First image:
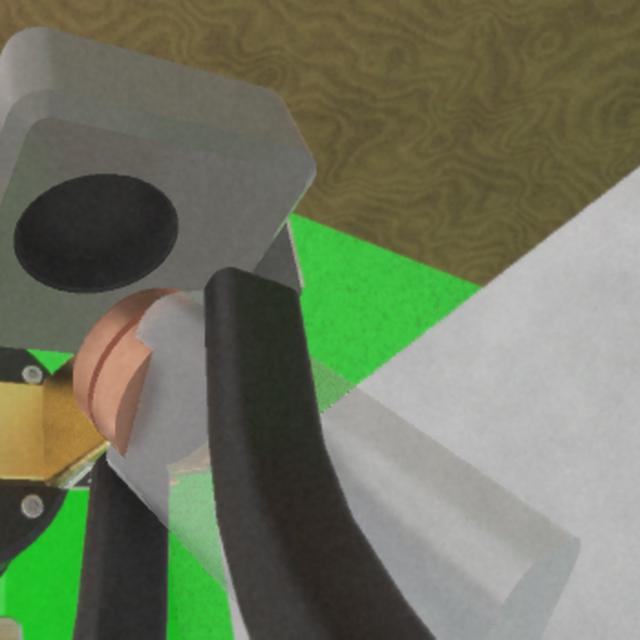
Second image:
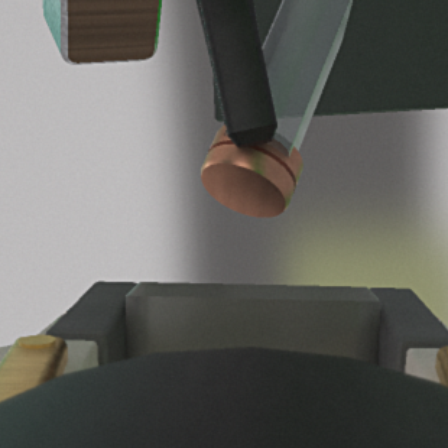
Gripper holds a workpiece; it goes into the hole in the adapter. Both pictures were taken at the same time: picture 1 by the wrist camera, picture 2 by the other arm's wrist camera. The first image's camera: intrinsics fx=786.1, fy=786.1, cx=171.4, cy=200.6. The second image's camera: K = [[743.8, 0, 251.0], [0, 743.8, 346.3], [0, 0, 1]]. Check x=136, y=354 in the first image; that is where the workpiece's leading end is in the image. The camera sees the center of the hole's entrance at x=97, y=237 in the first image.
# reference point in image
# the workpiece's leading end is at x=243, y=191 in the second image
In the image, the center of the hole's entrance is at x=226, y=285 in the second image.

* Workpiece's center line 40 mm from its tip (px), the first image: x=430, y=609
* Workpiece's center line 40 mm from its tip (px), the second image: x=310, y=29
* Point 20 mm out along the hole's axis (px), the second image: x=228, y=178
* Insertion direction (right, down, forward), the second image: [-0.02, 1.00, 0.07]
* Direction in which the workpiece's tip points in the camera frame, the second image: [-0.34, 0.89, -0.31]
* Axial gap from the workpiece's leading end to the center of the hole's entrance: 17.4 mm
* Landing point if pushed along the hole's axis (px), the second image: x=241, y=285
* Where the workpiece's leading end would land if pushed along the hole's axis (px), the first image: x=114, y=247

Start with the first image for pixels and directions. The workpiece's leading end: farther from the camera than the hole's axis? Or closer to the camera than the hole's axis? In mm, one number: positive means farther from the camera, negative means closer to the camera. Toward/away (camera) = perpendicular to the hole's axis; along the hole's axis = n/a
2.4

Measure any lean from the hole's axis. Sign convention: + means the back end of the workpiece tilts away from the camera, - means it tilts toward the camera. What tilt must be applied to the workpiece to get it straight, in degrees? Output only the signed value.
+11.5

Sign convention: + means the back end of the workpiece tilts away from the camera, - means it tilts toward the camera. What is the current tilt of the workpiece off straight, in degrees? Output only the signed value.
-11.5

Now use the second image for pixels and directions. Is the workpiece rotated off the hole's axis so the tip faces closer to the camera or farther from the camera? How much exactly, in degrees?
Closer, 22.7°
